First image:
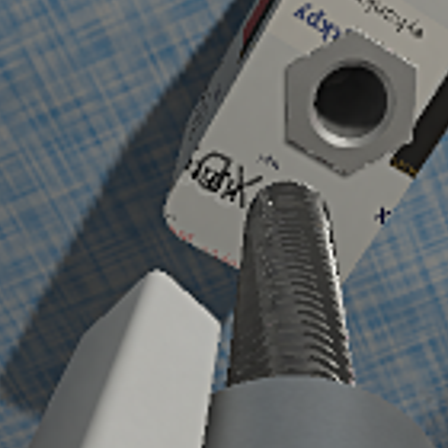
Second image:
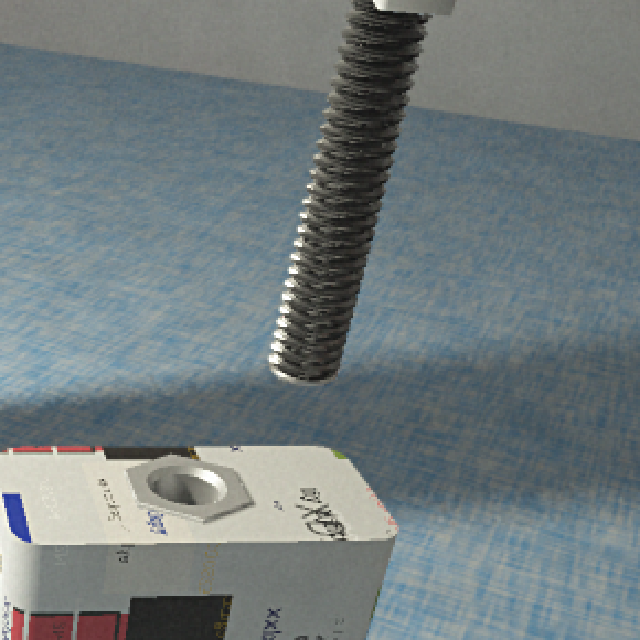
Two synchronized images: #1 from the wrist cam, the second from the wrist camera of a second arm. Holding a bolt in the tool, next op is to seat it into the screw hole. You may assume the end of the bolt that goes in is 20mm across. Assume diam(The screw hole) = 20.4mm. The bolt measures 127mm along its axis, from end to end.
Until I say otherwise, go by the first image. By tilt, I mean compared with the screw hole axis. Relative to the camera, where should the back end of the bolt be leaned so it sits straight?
Away from the camera

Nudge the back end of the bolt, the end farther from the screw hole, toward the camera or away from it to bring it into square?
Away from it

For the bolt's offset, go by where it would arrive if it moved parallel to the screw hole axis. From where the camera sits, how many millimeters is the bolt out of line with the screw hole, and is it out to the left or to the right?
24 mm, to the left

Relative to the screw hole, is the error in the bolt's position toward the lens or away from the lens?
Away from the lens

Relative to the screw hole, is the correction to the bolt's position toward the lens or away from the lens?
Toward the lens

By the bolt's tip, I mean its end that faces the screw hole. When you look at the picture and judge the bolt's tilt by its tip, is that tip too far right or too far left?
The tip is too far right.
